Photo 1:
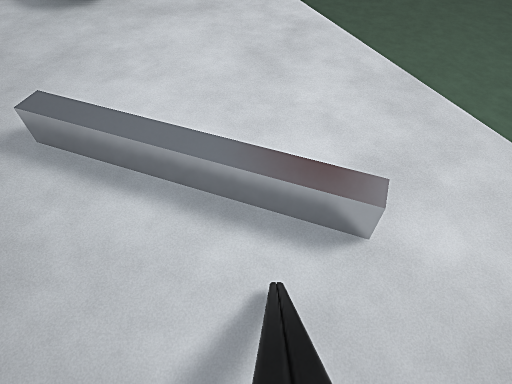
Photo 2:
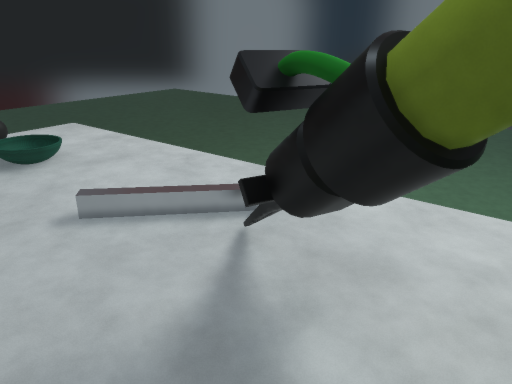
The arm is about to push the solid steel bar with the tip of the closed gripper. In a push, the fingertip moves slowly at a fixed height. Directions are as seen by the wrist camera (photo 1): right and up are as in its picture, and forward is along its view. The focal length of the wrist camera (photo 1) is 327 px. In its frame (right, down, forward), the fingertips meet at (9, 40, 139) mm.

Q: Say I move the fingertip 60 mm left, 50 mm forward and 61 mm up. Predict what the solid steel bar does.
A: It slides along with almost no turn.
